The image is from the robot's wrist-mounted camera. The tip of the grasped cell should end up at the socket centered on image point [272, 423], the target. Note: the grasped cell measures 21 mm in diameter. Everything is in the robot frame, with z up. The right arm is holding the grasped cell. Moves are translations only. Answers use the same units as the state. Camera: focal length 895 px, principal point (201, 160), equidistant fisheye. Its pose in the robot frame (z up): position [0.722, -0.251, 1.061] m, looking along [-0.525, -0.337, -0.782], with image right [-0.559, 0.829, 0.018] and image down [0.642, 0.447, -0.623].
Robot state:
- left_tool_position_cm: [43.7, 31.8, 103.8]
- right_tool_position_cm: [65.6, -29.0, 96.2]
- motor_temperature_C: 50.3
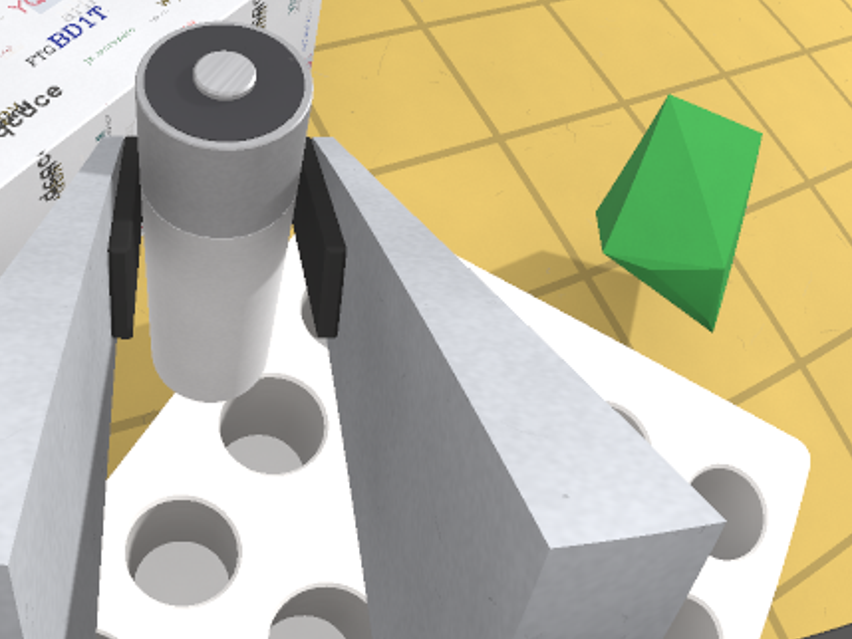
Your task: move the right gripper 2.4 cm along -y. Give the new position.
[65.6, -31.4, 96.2]

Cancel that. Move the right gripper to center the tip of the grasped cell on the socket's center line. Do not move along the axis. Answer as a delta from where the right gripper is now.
[-0.3, 1.4, 0.0]
